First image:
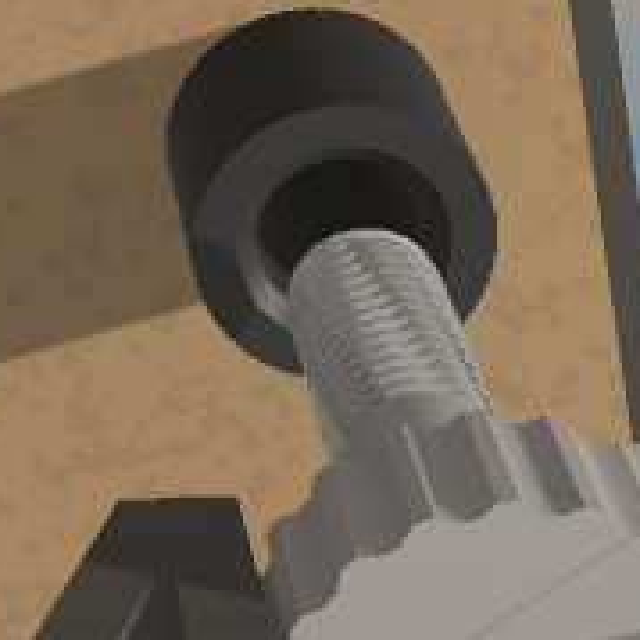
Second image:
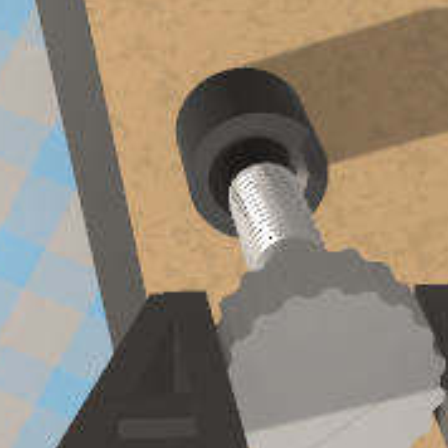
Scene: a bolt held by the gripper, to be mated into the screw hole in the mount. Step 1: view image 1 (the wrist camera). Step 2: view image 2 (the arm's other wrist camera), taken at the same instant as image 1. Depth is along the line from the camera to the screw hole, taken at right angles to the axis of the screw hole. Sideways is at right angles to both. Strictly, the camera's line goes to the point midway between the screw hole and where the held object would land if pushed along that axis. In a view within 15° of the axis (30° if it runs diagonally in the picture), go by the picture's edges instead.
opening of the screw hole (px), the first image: (344,244)
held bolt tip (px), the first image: (362,295)
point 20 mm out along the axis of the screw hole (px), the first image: (410,430)
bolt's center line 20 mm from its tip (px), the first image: (433,494)
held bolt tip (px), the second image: (263,193)
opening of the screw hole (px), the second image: (258,177)
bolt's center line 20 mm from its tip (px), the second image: (296,285)
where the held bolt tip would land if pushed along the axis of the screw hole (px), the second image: (256,173)
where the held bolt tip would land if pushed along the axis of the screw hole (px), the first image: (347,252)
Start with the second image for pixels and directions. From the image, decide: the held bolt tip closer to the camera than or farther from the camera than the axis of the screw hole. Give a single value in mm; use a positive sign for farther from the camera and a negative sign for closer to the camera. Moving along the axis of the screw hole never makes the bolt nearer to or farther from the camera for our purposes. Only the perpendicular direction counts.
0
